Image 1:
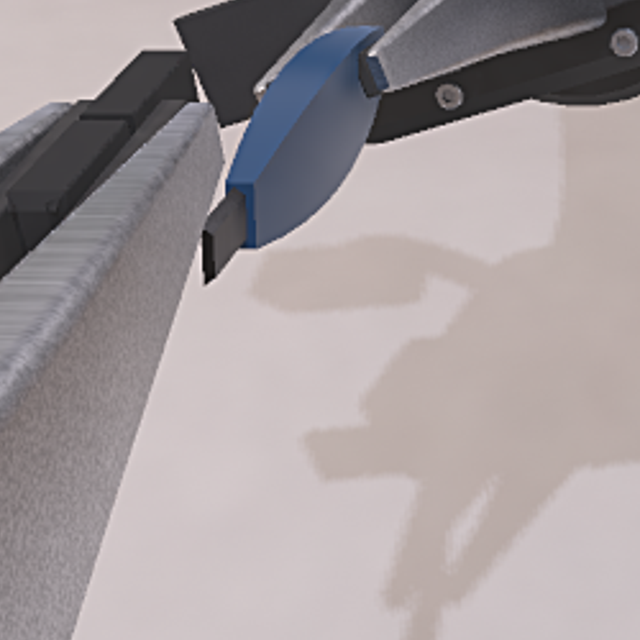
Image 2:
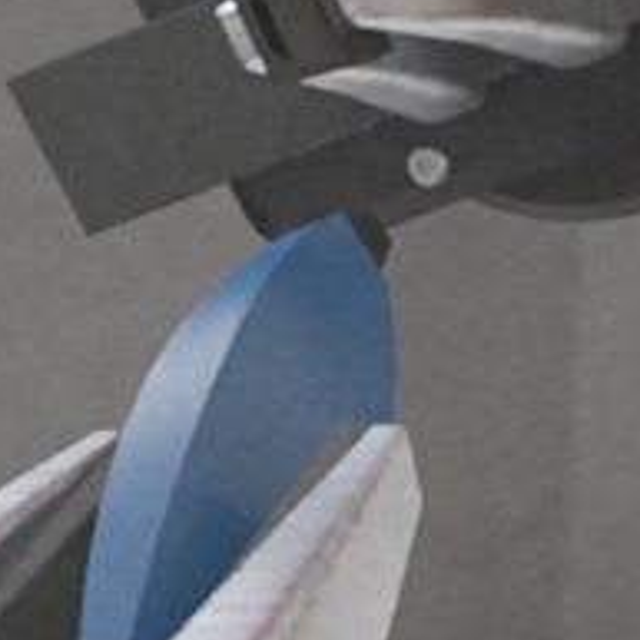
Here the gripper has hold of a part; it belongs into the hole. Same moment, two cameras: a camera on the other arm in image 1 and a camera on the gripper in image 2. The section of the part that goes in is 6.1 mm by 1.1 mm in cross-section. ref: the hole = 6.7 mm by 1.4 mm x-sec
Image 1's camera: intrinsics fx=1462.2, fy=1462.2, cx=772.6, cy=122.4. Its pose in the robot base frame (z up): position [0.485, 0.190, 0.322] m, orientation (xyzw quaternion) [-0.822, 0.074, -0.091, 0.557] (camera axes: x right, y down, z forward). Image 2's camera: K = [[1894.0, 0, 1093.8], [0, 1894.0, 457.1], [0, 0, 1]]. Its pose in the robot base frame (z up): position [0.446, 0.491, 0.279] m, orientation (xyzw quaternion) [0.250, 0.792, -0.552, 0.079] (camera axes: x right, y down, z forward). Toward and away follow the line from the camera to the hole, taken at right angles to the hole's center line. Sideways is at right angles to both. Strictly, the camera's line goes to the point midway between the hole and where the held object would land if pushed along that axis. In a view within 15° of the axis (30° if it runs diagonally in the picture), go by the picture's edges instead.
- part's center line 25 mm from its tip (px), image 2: (322, 315)

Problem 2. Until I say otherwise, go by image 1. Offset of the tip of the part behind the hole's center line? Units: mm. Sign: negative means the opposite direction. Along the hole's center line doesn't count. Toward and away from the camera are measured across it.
14.4

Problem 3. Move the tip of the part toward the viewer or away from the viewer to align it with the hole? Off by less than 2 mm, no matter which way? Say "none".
toward
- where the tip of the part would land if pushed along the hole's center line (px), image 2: (377, 209)
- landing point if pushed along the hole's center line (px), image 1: (196, 274)

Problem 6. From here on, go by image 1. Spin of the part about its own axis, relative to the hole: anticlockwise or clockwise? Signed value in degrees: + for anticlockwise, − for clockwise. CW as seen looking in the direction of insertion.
3.8

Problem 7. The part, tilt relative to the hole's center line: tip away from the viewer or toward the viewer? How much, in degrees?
toward, 12.1°
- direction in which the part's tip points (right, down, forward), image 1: [0.07, 0.28, -0.96]
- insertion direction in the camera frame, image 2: [-0.05, -0.28, 0.96]
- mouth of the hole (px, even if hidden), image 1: (177, 99)
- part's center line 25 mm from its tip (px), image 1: (277, 170)
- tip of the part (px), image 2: (367, 214)
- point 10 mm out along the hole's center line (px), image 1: (219, 49)
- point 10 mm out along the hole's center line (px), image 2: (222, 35)
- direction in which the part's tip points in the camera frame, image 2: [-0.21, -0.41, 0.89]
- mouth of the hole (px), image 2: (268, 27)
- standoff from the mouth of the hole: 2.9 mm
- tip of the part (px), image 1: (208, 256)

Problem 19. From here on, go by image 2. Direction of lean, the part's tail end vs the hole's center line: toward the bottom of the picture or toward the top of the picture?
down
